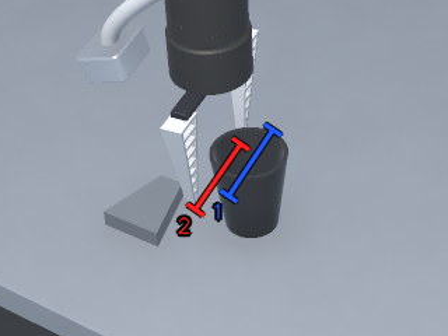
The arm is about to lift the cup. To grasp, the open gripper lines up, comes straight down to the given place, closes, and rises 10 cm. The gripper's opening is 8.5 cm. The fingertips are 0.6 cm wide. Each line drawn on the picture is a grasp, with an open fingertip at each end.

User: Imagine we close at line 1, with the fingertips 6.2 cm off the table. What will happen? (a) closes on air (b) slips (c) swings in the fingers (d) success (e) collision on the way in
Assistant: d
